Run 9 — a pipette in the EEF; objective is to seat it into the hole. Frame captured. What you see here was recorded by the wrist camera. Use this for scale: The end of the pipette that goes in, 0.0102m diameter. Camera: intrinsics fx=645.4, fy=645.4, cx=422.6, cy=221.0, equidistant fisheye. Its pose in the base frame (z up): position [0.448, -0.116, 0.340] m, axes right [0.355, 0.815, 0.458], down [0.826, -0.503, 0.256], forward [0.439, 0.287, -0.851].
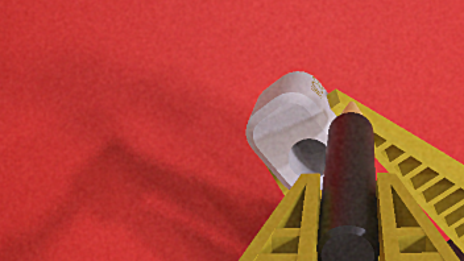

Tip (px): (351, 104)
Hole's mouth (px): (309, 158)
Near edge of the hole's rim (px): (311, 138)
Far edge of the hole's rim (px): (308, 178)
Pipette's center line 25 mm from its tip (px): (350, 140)
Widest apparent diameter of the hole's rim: 44 px
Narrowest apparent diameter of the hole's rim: 40 px
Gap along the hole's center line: 1 mm
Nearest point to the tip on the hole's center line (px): (309, 161)
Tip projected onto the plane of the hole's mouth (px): (351, 103)
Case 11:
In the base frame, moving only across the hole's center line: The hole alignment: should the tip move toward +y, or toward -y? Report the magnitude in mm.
16 mm -y
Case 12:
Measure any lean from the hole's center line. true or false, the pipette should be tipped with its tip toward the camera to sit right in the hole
false
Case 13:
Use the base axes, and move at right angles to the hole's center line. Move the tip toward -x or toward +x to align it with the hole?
+x
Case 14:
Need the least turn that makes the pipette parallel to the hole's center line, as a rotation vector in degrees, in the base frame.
[-2, -1, -1]
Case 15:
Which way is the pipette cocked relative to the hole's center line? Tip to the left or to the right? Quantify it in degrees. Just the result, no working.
1° right
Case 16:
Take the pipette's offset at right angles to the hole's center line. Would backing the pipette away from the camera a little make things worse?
No
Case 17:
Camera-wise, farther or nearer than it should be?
Nearer
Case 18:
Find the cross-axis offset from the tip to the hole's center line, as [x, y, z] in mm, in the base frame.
[11.1, -16.4, -8.1]
